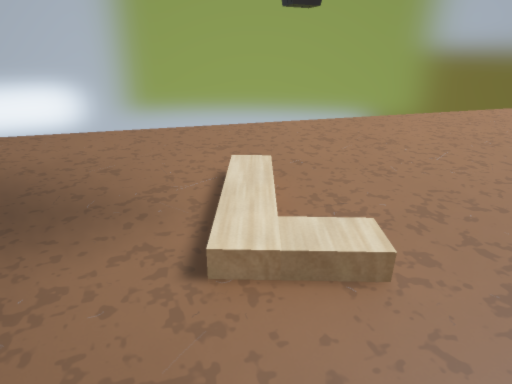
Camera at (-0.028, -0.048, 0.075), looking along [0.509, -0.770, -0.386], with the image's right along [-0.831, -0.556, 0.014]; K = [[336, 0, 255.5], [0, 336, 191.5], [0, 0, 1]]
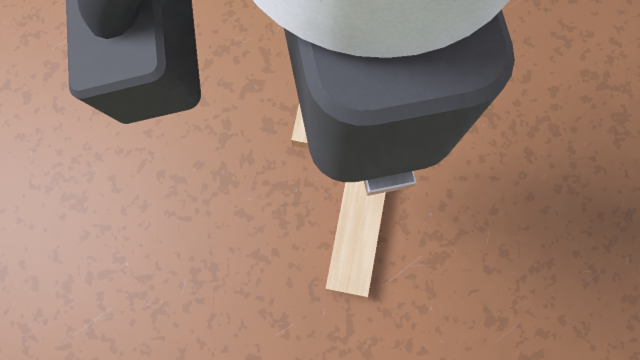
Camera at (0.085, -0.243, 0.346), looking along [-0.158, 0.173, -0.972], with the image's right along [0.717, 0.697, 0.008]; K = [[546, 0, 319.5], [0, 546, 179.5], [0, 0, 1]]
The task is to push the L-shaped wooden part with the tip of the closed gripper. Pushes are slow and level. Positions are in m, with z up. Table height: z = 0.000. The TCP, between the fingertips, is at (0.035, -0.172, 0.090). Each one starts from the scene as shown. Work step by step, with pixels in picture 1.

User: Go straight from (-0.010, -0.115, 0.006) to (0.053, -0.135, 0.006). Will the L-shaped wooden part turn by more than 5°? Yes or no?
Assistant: Center of mass: (265, 208)
Path: (336, 337) to (206, 234)
Looking along the push, its line passes 0.035 m left of the center of mass.
Pushing on the left turns it clockwise.
Answer: Yes

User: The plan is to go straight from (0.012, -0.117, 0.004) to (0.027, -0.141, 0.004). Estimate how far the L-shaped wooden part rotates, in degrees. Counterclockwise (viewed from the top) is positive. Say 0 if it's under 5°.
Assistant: Center of mass: (265, 208)
Path: (270, 305) to (268, 254)
The line of the push goes through the center of mass.
That leaves almost no lever to turn it.
Answer: 0
